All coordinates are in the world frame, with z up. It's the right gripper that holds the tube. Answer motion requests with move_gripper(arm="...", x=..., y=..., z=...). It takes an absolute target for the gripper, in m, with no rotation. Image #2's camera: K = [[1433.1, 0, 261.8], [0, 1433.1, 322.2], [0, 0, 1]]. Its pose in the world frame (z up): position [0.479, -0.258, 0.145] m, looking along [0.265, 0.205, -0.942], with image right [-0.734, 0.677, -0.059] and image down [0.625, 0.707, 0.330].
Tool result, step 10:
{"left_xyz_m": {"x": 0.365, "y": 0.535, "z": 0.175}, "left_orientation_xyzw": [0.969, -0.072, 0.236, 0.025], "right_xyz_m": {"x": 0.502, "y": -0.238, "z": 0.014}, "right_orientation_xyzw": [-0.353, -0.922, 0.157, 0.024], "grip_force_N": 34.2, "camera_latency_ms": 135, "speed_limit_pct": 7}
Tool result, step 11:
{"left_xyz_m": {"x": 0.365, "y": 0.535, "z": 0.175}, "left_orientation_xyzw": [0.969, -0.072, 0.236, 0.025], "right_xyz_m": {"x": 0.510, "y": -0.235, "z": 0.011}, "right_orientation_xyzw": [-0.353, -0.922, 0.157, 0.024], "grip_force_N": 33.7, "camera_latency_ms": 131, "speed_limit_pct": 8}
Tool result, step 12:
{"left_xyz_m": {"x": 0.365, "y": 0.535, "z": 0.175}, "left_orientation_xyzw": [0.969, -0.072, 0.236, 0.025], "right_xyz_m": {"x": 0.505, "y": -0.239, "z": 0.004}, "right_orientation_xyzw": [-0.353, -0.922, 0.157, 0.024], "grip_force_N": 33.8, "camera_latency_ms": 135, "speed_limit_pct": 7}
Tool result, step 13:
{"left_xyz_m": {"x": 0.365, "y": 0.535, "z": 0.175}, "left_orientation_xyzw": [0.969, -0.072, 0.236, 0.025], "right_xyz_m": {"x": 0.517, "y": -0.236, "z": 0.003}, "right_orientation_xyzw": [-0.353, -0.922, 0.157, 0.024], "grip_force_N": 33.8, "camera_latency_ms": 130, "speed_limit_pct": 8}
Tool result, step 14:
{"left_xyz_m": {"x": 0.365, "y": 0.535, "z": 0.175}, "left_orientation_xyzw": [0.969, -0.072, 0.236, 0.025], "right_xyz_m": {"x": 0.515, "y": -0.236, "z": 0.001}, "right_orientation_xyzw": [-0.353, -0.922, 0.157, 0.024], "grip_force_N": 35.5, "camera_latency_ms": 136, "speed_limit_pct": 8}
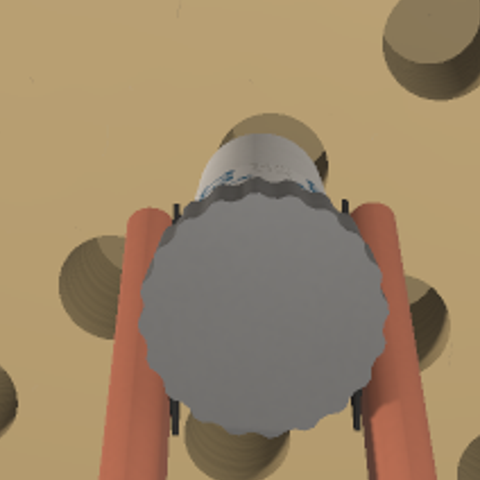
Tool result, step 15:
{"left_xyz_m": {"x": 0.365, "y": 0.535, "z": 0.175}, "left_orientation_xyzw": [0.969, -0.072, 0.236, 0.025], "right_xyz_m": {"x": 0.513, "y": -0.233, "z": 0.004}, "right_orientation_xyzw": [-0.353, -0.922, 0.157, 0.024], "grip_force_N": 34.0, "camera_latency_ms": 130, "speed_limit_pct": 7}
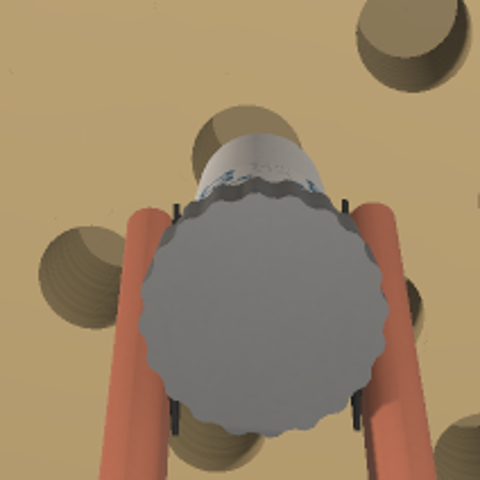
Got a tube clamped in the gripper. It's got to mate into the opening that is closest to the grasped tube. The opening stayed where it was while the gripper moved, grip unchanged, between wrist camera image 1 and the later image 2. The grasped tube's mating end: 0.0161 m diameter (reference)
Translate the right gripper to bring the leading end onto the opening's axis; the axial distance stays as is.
move_gripper(arm="right", x=0.517, y=-0.234, z=0.004)

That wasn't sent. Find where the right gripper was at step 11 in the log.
{"x": 0.510, "y": -0.235, "z": 0.011}

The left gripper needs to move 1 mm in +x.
move_gripper(arm="left", x=0.366, y=0.535, z=0.175)
